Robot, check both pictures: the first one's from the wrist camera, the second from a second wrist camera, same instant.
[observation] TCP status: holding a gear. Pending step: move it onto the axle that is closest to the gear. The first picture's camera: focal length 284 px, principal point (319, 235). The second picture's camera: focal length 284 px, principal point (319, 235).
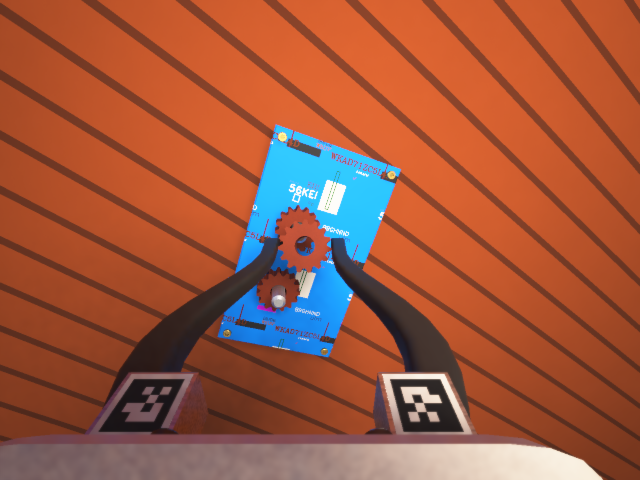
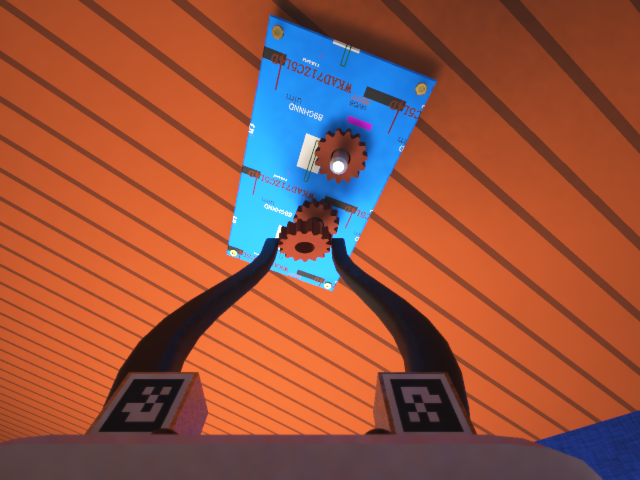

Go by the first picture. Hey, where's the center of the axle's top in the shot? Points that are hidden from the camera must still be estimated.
(299, 236)

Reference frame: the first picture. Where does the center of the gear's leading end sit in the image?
(305, 246)

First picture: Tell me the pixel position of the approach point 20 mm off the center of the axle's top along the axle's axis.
(302, 248)

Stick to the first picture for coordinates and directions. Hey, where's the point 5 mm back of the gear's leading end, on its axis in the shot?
(305, 246)

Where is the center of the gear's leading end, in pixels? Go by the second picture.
(304, 235)

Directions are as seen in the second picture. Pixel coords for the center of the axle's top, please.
(311, 236)

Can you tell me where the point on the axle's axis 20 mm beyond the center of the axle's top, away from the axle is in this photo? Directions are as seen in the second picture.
(305, 257)

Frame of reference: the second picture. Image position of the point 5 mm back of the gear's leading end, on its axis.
(304, 242)

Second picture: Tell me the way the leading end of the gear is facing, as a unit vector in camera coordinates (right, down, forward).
[-0.02, -0.79, 0.61]

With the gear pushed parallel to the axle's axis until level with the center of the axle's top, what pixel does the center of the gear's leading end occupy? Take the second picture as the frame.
(306, 229)

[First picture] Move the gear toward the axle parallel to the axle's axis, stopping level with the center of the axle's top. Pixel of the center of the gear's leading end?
(304, 243)

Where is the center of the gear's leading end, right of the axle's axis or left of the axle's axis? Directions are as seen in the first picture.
right

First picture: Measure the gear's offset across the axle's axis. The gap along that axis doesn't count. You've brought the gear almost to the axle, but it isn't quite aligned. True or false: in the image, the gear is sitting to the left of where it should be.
False

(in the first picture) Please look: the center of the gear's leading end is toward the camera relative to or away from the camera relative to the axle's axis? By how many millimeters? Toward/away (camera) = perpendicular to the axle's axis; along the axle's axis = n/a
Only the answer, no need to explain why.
4.7 mm away

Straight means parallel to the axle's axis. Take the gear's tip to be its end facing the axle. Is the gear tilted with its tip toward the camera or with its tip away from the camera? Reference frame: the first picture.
It's tilted 22° with its tip away from the camera.

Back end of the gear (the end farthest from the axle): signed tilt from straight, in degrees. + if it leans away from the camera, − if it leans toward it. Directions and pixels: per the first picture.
-22°
